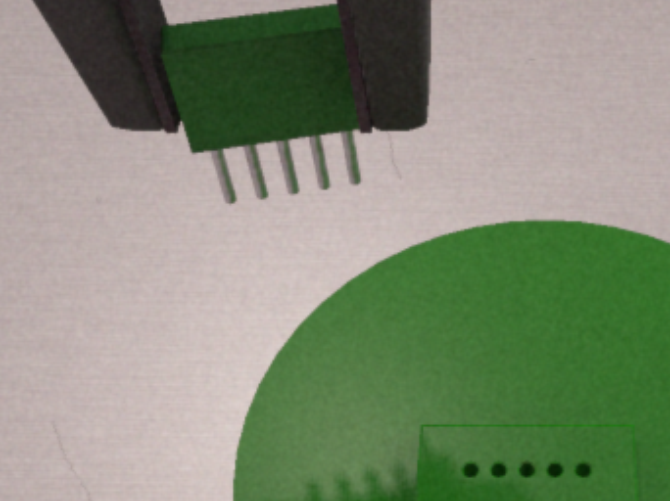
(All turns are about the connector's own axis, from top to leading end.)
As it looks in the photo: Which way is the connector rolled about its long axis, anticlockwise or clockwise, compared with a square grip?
Anticlockwise
